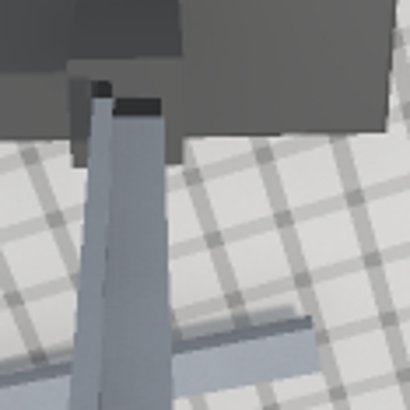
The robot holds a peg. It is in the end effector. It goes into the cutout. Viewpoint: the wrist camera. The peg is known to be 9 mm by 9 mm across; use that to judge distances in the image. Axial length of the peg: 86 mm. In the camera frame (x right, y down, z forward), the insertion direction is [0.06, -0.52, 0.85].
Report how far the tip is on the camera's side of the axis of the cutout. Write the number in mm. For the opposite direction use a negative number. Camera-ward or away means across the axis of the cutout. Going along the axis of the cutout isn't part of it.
0.6
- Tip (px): (128, 131)
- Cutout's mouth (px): (126, 113)
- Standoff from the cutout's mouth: 7.5 mm
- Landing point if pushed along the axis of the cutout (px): (128, 109)
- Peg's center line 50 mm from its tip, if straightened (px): (123, 324)
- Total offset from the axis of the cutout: 0.7 mm
